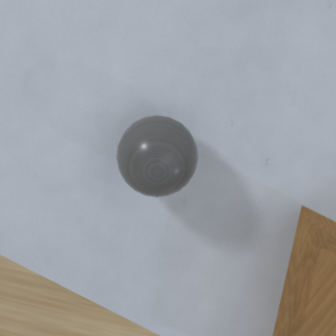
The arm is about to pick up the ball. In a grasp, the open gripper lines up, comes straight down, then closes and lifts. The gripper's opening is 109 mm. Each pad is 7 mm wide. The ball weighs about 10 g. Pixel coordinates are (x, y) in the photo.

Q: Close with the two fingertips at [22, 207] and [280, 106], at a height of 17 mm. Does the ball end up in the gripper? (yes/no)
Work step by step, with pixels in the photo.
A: Way in: clear.
The fingers overlap it by 15 mm from their tips.
Width at the pads: 31 mm
Once gripped, the pads press on it about 10° from head-on.
Weight: about 10 g
Center of mass: [157, 156], 1 mm horizontally from the middle of where it's gripped
The pads can hold that.
Answer: yes
